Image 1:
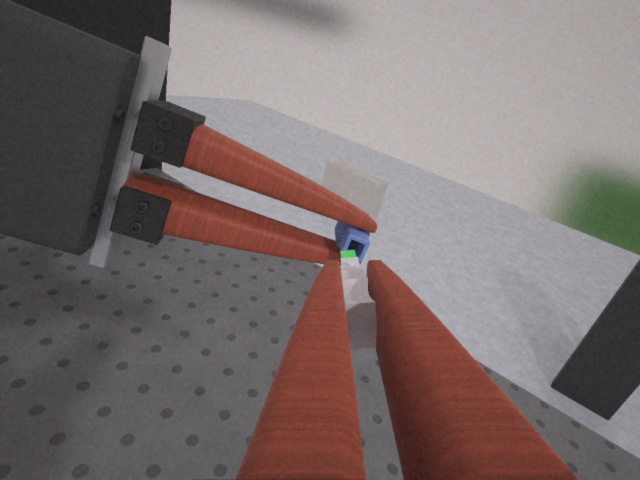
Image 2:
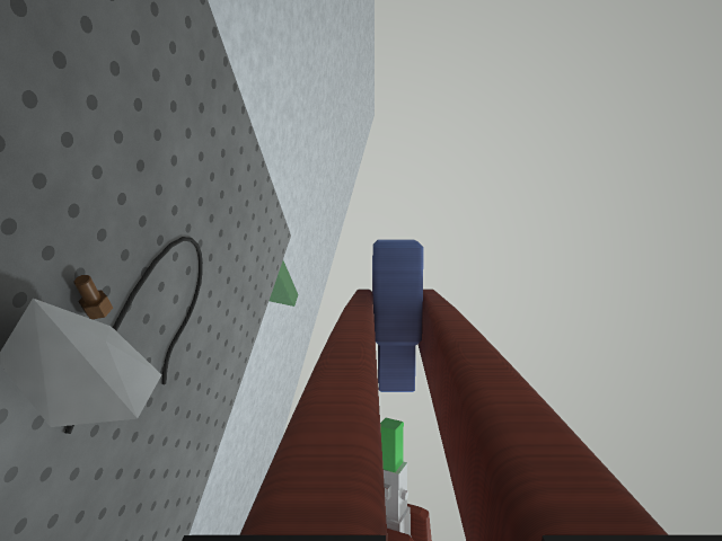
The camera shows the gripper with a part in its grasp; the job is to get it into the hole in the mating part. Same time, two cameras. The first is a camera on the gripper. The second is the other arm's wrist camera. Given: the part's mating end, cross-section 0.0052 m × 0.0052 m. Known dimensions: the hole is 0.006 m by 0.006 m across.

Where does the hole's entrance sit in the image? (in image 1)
(355, 248)

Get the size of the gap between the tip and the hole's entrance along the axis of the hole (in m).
0.0090 m

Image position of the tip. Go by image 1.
(348, 256)

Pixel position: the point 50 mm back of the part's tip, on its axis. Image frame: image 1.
(360, 324)

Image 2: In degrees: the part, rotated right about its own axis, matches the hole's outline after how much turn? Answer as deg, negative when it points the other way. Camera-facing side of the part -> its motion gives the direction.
28

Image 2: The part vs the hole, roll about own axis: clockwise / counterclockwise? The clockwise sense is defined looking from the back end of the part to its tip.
Counterclockwise

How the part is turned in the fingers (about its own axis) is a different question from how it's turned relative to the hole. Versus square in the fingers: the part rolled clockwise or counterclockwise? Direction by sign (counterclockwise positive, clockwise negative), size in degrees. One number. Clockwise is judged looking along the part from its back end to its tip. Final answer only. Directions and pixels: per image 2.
5

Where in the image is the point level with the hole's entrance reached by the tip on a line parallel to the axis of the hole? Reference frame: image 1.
(346, 249)

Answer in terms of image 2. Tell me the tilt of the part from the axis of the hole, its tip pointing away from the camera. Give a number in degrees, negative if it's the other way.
0

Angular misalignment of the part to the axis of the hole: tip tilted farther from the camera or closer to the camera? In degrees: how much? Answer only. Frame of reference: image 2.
0°

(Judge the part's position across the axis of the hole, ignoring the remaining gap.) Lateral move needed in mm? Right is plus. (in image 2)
1.3 mm

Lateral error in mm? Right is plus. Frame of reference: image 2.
-1.3 mm

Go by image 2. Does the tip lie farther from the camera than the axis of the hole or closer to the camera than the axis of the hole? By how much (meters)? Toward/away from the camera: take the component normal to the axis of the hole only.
Closer, 0.0032 m

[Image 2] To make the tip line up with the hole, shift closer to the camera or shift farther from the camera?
Farther

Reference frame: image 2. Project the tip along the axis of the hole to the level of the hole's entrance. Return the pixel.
(390, 390)

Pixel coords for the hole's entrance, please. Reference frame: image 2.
(395, 385)

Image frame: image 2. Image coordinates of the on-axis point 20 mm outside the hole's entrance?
(395, 456)

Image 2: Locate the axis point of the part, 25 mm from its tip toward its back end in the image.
(389, 512)

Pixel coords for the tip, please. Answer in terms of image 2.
(390, 423)

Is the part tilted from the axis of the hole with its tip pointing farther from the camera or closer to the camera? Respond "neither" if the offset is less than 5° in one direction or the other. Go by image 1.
neither
